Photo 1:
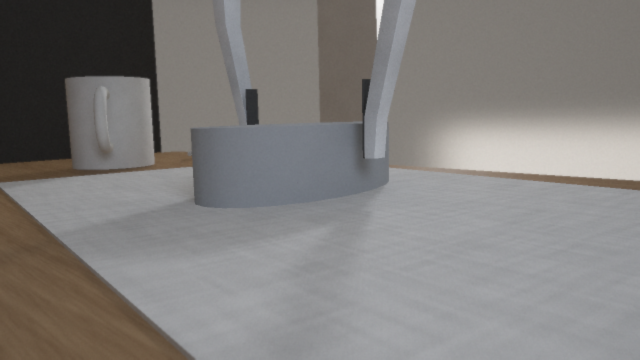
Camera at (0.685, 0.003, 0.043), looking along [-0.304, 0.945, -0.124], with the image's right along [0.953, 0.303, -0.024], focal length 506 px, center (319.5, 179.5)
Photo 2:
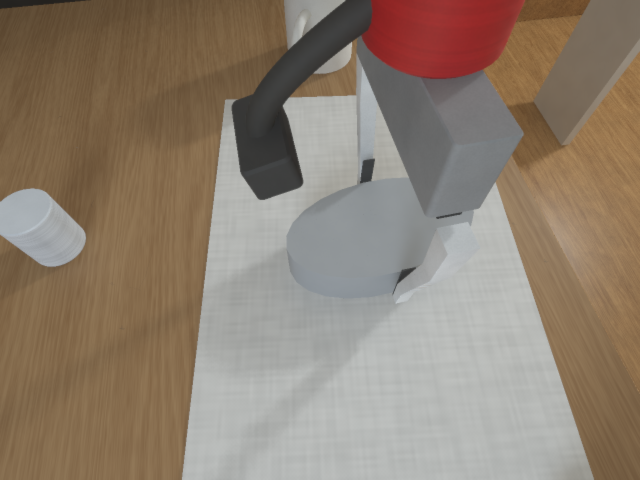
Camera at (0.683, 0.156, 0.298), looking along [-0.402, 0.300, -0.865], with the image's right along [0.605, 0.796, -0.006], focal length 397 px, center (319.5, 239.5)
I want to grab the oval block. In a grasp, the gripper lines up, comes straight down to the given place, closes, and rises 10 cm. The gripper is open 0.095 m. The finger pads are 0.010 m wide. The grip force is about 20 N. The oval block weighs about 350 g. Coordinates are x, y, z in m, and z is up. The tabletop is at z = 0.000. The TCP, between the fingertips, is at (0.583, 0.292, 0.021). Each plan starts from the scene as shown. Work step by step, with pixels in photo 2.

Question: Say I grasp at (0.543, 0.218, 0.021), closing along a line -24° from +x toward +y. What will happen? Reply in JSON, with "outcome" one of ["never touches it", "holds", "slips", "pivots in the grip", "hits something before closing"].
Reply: Open fingertips: (267, 205) and (287, 309)
Their height above the table: 0.021 m
Way in: clear.
Between the pads: nothing. They close 0.003 m to the side of it.
Answer: {"outcome": "never touches it"}

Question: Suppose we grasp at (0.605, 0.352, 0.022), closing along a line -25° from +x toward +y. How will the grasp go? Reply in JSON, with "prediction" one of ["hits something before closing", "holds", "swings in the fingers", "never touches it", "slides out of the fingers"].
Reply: Open fingertips: (432, 174) and (476, 269)
Their height above the table: 0.022 m
Way in: clear.
The fingers overlap it by 0.017 m from their tips.
They meet a corner or a slope.
That's too steep for friction to hold.
Answer: {"prediction": "slides out of the fingers"}
